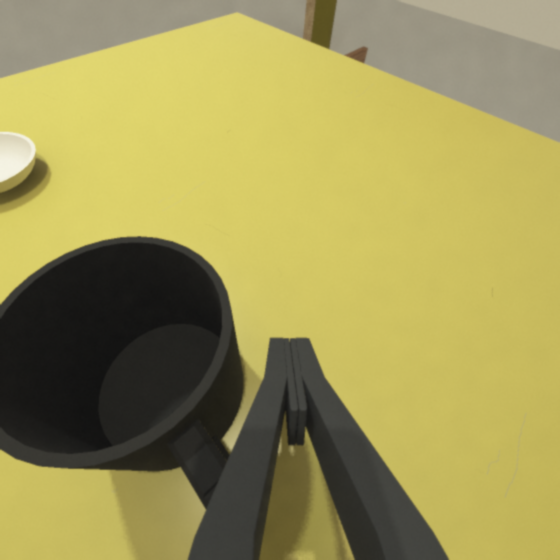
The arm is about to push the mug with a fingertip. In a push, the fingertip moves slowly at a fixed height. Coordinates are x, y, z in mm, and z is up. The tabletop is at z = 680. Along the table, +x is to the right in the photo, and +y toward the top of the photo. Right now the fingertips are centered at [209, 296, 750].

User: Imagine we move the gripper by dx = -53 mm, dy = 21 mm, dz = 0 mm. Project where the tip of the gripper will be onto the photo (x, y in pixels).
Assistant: [166, 304]

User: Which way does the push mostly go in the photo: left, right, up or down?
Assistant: left

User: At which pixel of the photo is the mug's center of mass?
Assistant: [159, 377]

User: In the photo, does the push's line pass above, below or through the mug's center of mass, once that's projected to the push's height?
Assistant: Above it

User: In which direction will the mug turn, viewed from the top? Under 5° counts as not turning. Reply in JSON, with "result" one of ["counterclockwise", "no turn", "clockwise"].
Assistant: {"result": "counterclockwise"}
